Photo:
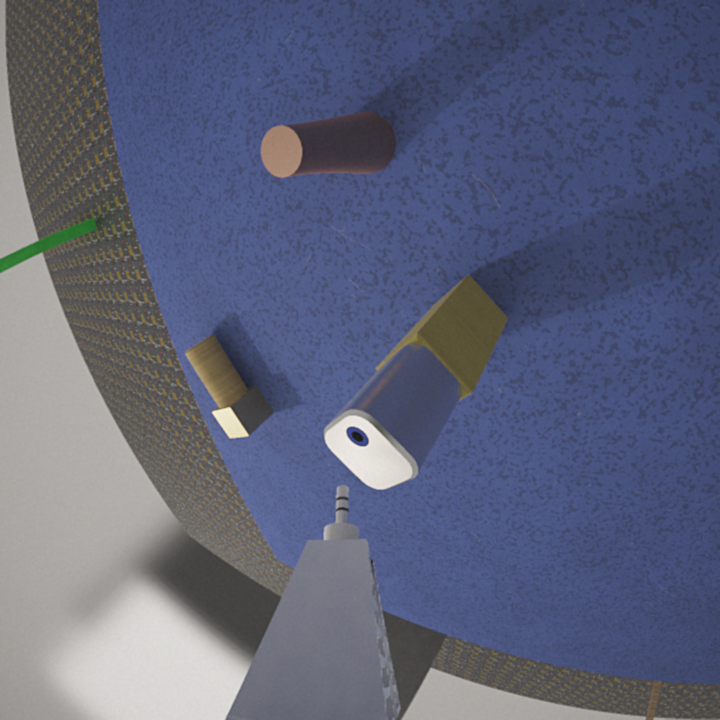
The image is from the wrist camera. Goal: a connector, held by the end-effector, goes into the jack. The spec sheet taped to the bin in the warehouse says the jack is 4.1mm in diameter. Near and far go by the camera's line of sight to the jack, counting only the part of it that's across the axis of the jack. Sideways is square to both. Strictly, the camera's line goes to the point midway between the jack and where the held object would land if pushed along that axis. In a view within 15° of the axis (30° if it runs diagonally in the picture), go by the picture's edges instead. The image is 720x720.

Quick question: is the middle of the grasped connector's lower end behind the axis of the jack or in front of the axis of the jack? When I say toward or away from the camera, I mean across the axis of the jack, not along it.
behind

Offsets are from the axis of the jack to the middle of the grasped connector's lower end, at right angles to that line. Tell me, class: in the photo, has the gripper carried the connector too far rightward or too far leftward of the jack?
It has carried it too far rightward.

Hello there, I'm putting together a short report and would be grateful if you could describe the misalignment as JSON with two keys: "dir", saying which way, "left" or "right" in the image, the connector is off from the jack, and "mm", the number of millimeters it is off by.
{"dir": "right", "mm": 6}

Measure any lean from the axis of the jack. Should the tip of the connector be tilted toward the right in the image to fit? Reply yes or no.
yes

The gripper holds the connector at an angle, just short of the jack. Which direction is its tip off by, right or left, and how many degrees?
Left, 30.2 degrees
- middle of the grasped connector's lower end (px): [342, 486]
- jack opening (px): [357, 436]
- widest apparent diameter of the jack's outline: 14 px
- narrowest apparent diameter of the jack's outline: 8 px
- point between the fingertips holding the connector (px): [343, 553]
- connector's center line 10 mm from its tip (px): [342, 516]
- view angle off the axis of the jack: 53.4°
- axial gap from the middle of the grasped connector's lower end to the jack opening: 9 mm
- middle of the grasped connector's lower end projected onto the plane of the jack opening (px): [358, 466]
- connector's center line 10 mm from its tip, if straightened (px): [324, 510]
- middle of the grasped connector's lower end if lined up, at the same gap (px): [340, 457]
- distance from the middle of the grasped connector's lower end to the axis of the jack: 13 mm
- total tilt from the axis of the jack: 30.7°
